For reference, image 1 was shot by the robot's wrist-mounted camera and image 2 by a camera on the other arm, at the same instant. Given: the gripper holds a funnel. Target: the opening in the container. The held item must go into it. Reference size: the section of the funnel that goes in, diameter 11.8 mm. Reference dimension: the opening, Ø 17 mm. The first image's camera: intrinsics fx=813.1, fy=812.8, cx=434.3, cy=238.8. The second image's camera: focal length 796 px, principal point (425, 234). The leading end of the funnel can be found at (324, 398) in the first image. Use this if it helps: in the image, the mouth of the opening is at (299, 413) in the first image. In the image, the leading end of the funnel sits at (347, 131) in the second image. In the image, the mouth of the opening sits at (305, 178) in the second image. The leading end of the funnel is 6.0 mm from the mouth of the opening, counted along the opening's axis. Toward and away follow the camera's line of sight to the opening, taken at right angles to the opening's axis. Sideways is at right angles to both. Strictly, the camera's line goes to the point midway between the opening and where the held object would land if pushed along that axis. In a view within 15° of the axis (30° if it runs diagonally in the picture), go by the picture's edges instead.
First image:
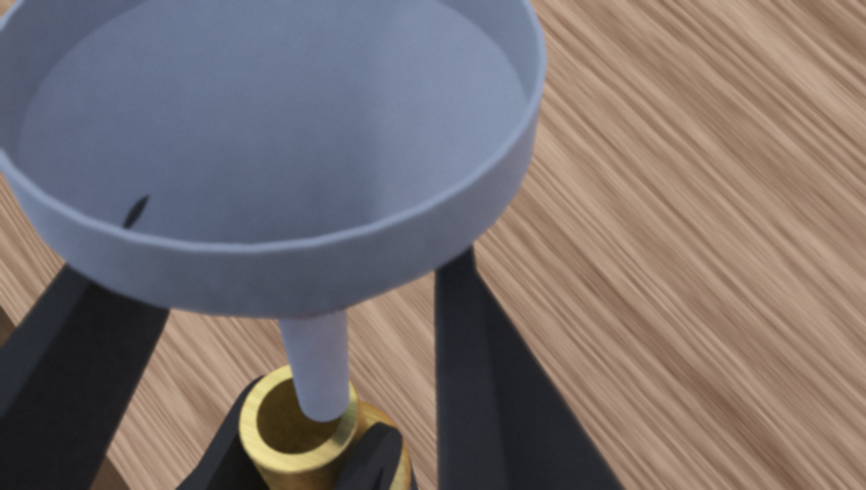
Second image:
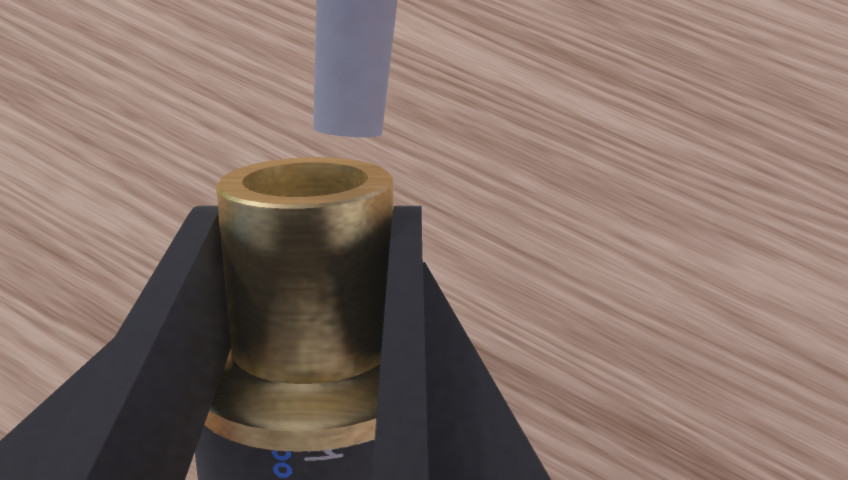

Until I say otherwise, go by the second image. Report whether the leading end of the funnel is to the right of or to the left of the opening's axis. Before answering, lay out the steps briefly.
Tip at (347, 131), opening at (305, 178)
Gap along the axis ≈ 6.0 mm
Pushed straight in, it lands at (349, 173)
Its miss has a component of 43.8 px right
Scale that way ≈ 7.29 px/mm
Offset = 43.8 / 7.29 = 6.0 mm
Final answer: right

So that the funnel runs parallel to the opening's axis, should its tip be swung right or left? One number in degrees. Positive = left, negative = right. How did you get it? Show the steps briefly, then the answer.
Tip at (347, 131)
10 mm back along its center line: (353, 56)
If it were straight, that would be at (345, 57)
The difference has a component of 7.9 px right
At about 7.54 px/mm, that's 7.9 / 7.54 = 1.0 mm
Its tail end leans asin(1.0 / 10) = 6° that way, so its tip points left
Final answer: -6

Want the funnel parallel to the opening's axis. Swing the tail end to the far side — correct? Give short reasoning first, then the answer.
Tip at (347, 131)
10 mm back along its center line: (353, 56)
If it were straight, that would be at (345, 57)
The difference has a component of 0.6 px to the far side
At about 1.04 px/mm, that's 0.6 / 1.04 = 0.6 mm
Its tail end leans asin(0.6 / 10) = 3° that way, so its tip points to the near side
Final answer: no

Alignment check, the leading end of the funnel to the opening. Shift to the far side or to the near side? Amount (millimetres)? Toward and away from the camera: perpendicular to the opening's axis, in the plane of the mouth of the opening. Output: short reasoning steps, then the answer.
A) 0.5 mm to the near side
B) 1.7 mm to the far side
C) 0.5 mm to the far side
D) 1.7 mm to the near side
The second image: tip at (347, 131), opening at (305, 178)
The first image: tip at (324, 398), opening at (299, 413)
Let g be the gap along the axis, d the offset away from the second image's camera, and s the offset to the right in the second image
s ≈ 6.0 mm
In the second image it looks 6.2 mm out along the axis: 0.96 g + 0.27 d - 0.01 s = 6.2
In the first image it looks 5.4 mm across the axis (right is positive): 0.73 d + 0.69 s = 5.4
Solving: g = 6.0 mm, d = 1.7 mm
Final answer: D
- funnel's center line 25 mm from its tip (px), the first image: (313, 323)
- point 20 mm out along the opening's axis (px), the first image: (274, 361)
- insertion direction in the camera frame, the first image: [0.09, 0.62, 0.78]
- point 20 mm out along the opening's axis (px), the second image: (297, 27)
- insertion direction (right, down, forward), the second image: [0.00, 0.94, 0.34]
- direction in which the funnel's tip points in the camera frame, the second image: [-0.10, 0.96, 0.27]
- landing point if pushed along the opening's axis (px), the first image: (330, 413)

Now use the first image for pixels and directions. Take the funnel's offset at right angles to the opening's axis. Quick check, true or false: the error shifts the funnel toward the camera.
True

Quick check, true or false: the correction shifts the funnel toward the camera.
False

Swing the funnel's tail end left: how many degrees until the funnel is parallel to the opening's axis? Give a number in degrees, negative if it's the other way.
7
